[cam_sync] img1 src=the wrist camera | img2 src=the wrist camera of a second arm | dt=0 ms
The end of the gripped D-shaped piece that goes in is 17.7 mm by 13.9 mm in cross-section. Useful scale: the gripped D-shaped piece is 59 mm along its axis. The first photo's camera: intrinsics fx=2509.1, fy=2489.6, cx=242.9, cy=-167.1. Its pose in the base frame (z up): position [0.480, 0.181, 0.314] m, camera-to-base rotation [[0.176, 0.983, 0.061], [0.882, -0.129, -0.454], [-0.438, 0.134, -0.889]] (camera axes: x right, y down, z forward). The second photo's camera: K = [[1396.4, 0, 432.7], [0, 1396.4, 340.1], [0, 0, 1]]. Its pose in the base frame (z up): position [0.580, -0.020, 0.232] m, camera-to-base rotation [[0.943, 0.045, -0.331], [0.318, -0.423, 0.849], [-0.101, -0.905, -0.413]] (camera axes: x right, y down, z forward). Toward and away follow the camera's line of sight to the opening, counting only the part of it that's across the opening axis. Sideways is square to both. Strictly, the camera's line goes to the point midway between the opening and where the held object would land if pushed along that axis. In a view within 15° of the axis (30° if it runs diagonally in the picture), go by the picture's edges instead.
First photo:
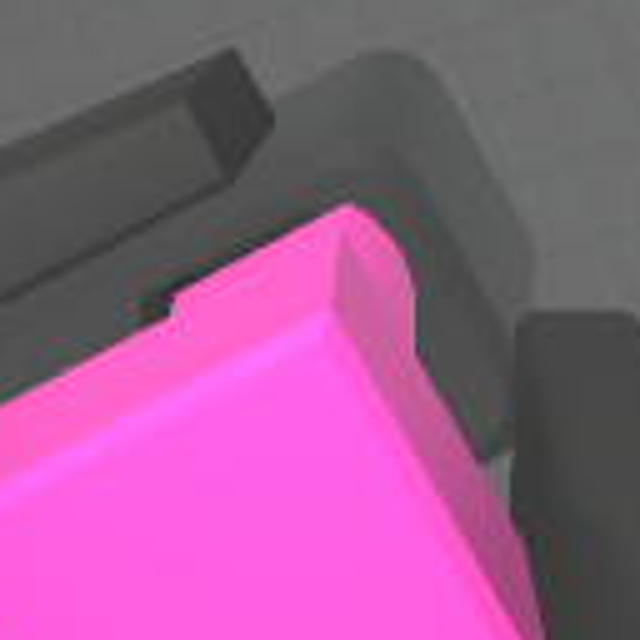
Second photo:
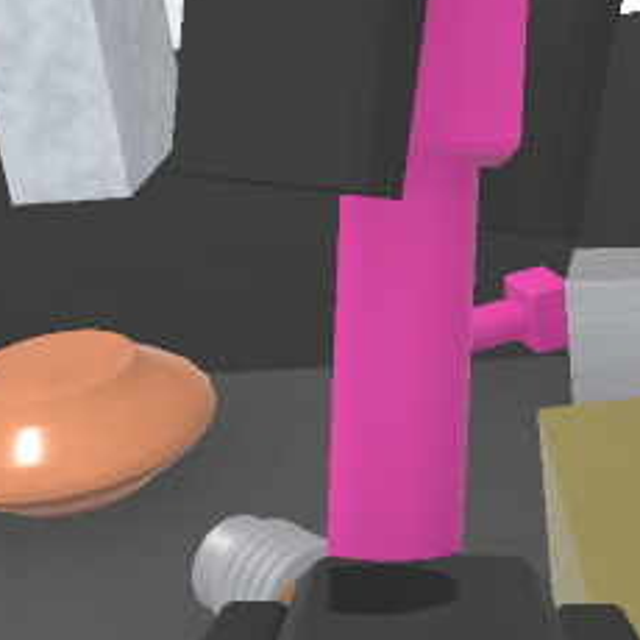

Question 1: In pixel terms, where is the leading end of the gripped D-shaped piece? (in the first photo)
(295, 307)
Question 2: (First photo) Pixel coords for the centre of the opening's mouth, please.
(257, 312)
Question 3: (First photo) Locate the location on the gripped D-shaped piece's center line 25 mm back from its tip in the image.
(275, 416)
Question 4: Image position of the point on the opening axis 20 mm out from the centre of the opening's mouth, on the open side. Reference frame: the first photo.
(222, 392)
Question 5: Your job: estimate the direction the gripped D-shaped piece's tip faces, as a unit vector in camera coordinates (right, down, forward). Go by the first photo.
[0.07, -0.09, 0.99]
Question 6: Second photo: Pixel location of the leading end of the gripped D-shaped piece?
(379, 541)
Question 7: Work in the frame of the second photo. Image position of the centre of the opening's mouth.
(375, 588)
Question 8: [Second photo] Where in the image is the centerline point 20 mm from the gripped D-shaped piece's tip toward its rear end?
(386, 354)
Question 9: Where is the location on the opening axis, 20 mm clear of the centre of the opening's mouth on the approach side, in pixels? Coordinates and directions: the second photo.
(376, 398)
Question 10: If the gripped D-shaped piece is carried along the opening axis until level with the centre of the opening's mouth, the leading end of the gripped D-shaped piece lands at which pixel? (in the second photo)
(379, 578)
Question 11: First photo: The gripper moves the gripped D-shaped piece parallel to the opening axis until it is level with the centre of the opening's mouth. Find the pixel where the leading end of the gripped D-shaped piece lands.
(300, 292)
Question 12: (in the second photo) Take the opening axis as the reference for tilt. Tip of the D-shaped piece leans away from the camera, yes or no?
No
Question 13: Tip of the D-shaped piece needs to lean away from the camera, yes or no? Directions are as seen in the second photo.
Yes
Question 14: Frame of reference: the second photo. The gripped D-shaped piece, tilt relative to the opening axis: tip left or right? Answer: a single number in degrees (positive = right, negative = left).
-2
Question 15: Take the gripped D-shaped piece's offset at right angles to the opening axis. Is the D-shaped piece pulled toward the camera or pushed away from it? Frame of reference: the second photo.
pushed
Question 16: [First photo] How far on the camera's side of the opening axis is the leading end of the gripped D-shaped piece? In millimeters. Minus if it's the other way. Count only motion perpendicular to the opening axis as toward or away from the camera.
2.7
